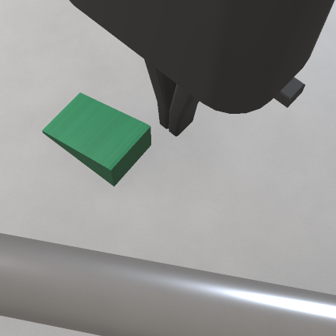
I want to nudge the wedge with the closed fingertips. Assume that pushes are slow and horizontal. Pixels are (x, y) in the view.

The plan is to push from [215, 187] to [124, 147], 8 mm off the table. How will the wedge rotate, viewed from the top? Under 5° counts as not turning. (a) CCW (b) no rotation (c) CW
b
